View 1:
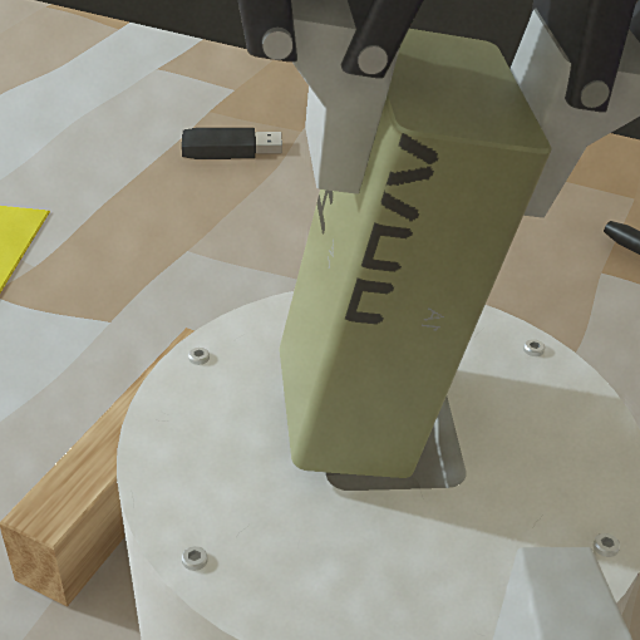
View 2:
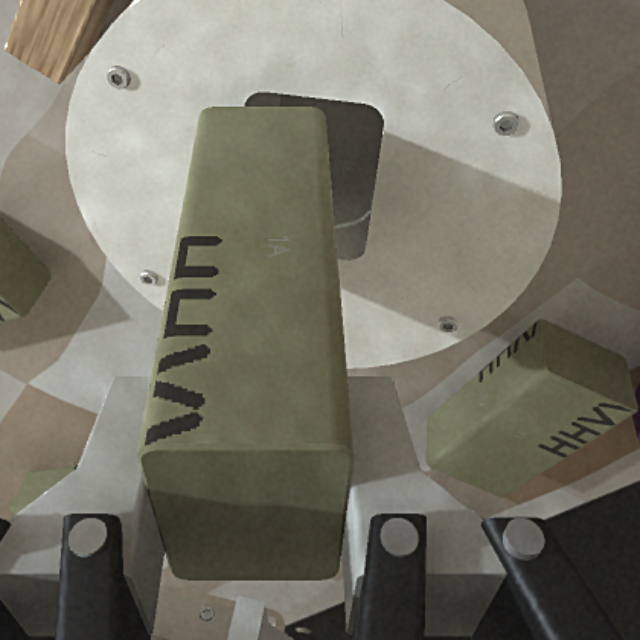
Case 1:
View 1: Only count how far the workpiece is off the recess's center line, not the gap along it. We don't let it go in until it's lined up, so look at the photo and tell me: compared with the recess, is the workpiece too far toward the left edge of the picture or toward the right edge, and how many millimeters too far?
Toward the left edge, 10.0 mm

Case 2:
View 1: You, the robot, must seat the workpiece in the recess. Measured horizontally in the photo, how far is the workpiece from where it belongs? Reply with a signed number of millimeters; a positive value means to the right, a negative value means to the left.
-10.0 mm

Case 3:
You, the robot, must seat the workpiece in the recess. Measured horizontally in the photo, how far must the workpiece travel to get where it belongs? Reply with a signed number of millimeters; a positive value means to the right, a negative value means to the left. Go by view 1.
+10.0 mm

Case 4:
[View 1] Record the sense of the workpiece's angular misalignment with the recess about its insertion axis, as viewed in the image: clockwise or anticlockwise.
anticlockwise

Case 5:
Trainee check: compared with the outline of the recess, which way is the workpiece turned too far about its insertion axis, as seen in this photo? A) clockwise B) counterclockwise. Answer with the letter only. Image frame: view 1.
B

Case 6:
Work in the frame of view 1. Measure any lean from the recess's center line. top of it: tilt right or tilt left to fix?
left

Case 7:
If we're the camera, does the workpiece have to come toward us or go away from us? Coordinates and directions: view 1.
away from us
